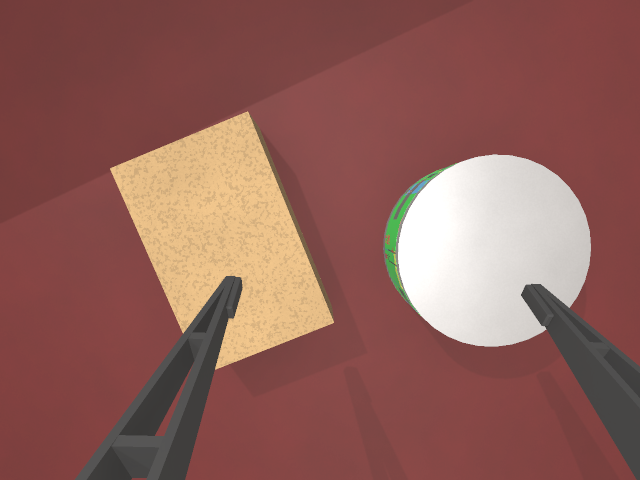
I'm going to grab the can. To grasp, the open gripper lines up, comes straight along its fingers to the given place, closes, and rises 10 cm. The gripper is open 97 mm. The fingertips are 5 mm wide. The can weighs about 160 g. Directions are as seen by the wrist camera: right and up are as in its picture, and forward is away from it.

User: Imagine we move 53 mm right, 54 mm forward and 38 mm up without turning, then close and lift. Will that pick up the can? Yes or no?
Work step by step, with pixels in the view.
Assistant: Open fingertips: (372, 192) and (565, 197)
Their height above the table: 12 mm
Way in: clear.
The fingers overlap it by 29 mm from their tips.
Width at the pads: 78 mm
Once gripped, the pads press on it about 10° from head-on.
Weight: about 160 g
Center of mass: (476, 248)
The pads can hold that.
Answer: Yes
